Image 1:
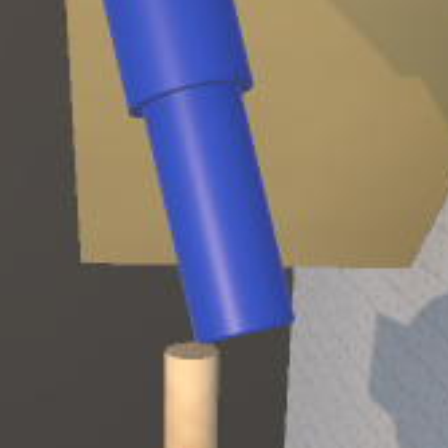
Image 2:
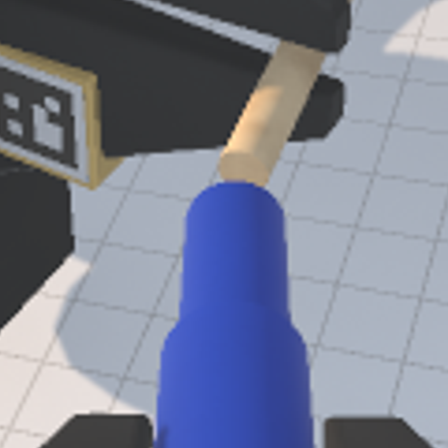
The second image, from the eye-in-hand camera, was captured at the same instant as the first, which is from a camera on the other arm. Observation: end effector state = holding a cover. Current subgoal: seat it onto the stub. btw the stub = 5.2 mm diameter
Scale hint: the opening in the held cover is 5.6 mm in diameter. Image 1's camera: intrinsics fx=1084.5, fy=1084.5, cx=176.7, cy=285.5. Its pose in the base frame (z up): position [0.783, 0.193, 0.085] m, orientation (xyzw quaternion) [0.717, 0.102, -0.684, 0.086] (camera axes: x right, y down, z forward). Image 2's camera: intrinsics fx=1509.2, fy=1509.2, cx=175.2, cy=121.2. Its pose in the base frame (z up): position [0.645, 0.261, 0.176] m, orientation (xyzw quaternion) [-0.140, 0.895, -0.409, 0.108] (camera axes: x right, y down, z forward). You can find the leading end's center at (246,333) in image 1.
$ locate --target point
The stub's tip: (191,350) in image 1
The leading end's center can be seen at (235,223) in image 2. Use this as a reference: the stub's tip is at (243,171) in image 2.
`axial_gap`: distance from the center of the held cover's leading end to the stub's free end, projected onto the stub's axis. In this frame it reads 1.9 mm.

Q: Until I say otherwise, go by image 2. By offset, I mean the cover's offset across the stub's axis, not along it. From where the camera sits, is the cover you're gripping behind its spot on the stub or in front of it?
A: Behind

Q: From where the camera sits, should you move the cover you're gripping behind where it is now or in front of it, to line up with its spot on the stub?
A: In front

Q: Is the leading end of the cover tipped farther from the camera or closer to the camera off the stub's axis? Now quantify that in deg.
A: 19° farther

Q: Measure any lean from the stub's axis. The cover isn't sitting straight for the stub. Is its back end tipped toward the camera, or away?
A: Toward

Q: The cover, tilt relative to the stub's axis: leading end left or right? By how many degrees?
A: 12° left

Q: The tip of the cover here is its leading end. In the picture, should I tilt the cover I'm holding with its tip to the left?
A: No
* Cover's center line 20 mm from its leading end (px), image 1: (199,134)
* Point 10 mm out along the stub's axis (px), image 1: (192,251)
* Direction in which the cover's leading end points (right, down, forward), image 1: [0.23, 0.97, -0.05]
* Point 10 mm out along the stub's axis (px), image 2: (209,240)
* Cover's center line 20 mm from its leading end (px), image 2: (234,339)
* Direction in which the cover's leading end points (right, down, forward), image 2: [0.04, -0.44, 0.90]
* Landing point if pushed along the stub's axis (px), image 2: (241,211)
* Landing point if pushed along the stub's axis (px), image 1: (245,351)

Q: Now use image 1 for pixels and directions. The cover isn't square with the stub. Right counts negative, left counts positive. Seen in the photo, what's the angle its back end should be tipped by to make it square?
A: -14°

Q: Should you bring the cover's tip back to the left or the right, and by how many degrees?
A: The left, 14°
